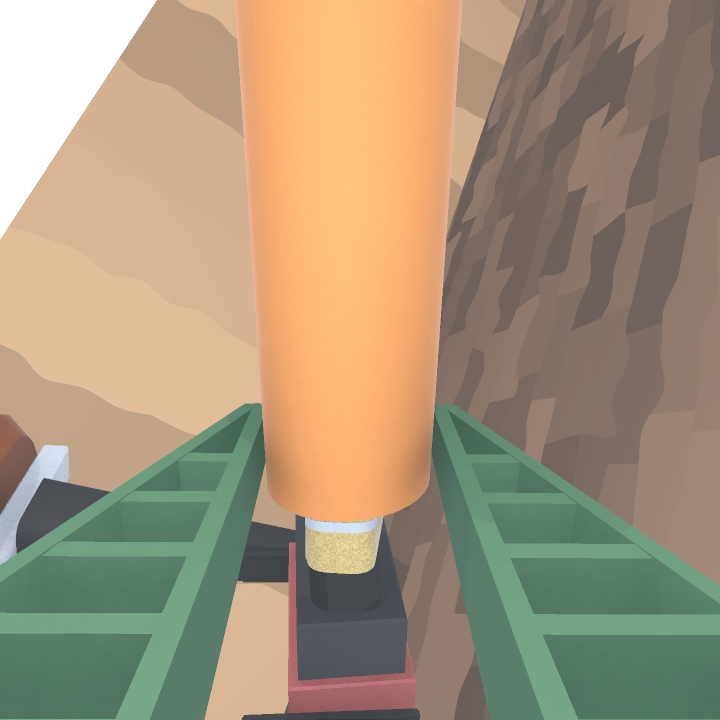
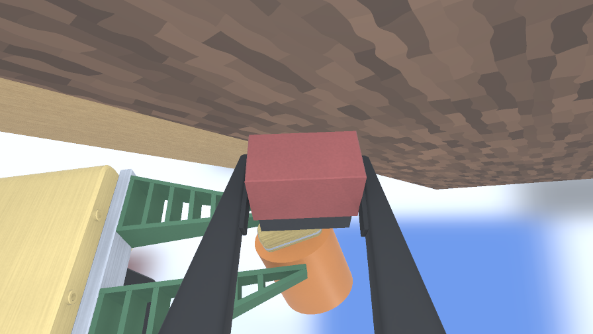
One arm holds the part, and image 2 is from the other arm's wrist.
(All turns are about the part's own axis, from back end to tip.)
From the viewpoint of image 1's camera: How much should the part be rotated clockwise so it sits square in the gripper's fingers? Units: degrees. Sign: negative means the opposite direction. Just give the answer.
-7
